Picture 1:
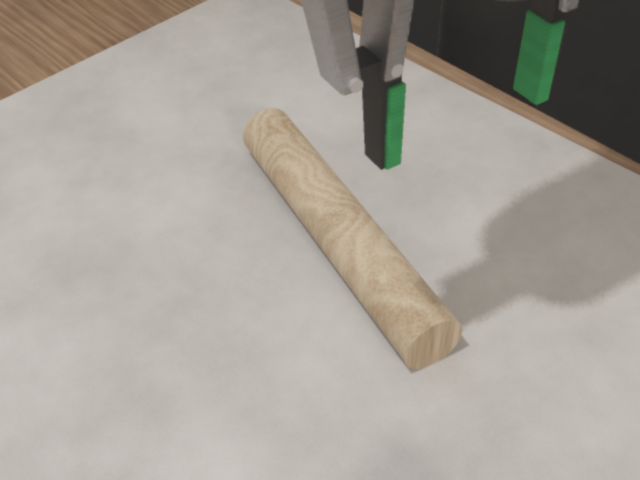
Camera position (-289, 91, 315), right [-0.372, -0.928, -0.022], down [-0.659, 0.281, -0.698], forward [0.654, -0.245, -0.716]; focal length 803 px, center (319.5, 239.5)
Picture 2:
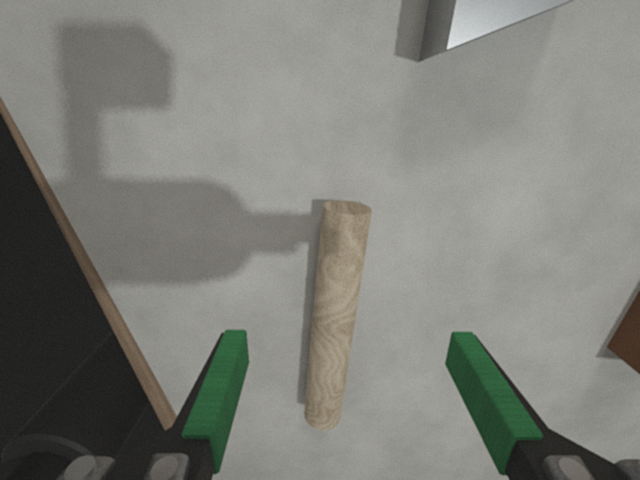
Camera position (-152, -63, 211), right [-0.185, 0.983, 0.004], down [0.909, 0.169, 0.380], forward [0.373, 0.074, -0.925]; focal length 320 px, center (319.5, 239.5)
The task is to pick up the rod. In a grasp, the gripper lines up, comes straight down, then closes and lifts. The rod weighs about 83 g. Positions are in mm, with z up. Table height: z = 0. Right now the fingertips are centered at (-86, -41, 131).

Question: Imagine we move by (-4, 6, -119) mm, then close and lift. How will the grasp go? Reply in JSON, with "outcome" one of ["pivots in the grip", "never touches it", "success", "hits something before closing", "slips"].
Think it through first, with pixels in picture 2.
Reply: Open fingertips: (295, 216) and (391, 217)
Their height above the table: 13 mm
Way in: clear.
The fingers overlap it by 18 mm from their tips.
Width at the pads: 31 mm
Once gripped, the pads press on it head-on.
Weight: about 83 g
Center of mass: (333, 325), 83 mm horizontally from the middle of where it's gripped
The pads can hold that.
Answer: {"outcome": "success"}
